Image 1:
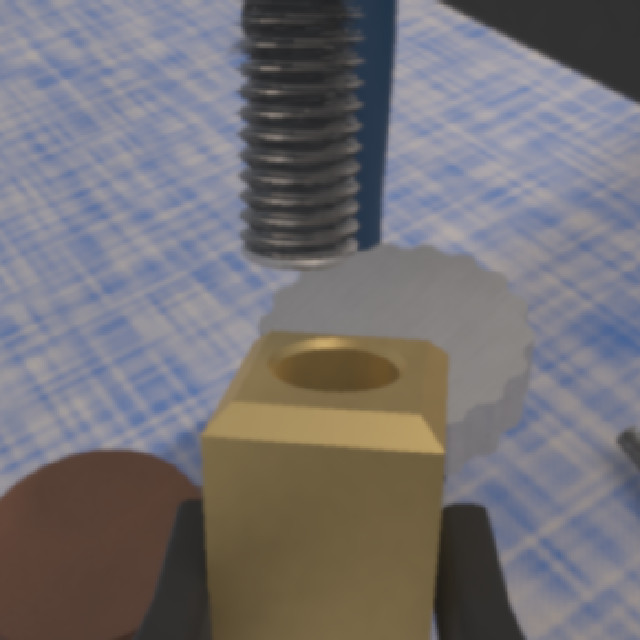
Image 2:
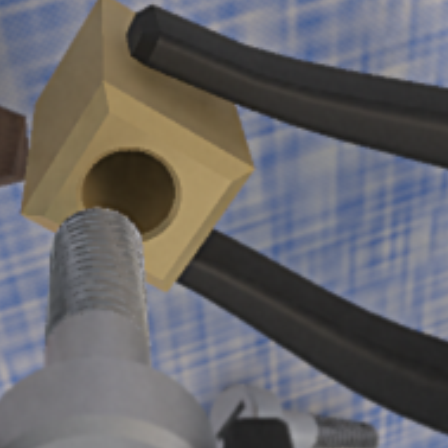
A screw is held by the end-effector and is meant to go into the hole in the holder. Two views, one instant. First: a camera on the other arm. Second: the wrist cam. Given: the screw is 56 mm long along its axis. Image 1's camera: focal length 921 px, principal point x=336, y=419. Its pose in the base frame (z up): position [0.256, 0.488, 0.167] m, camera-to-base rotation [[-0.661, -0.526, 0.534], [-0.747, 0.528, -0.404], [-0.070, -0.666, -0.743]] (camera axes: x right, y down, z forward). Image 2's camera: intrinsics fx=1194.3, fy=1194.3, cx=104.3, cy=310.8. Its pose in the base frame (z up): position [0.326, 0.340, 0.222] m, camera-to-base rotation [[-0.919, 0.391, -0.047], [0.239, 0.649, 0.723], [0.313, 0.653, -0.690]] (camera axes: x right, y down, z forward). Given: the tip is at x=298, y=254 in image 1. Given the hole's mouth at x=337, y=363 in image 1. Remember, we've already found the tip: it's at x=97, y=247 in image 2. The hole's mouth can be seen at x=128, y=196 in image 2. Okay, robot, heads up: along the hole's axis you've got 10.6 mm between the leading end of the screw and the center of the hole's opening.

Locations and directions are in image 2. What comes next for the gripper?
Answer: Move the screw 4.3 mm to the right and 2.4 mm nearer to the camera. Then push it straight in.
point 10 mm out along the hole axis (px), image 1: x=339, y=268
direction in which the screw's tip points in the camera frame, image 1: [-0.02, 0.90, 0.44]
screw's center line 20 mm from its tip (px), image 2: x=97, y=324
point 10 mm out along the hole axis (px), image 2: x=130, y=227
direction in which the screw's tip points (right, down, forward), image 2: [-0.01, -0.49, 0.87]
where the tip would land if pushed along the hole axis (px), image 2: x=97, y=213
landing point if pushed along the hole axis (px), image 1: x=298, y=352
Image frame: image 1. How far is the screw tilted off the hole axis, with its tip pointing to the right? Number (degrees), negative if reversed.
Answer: 0
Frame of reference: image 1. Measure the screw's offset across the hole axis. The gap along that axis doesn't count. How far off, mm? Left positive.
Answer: 4.0 mm
